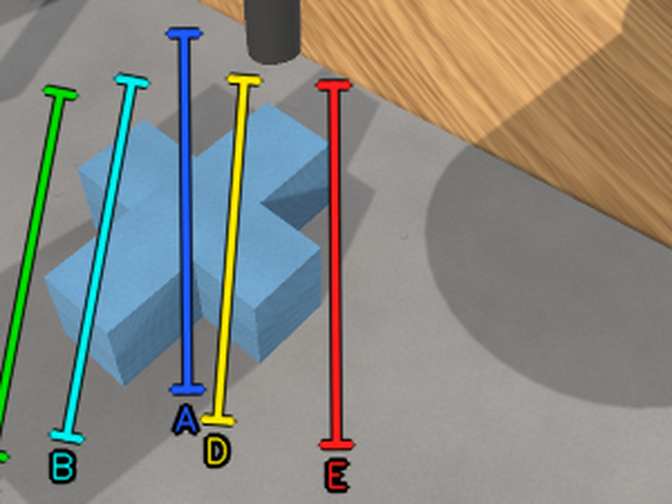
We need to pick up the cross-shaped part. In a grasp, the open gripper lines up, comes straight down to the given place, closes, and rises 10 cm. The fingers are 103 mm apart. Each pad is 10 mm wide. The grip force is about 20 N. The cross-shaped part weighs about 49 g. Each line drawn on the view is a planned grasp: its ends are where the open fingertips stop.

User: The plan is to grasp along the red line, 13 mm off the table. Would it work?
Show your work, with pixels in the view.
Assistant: Open fingertips: [336, 444] and [333, 85]
Way in: clear.
The fingers overlap it by 10 mm from their tips.
They only catch its edge, so the first finger pushes it aside.
Answer: No
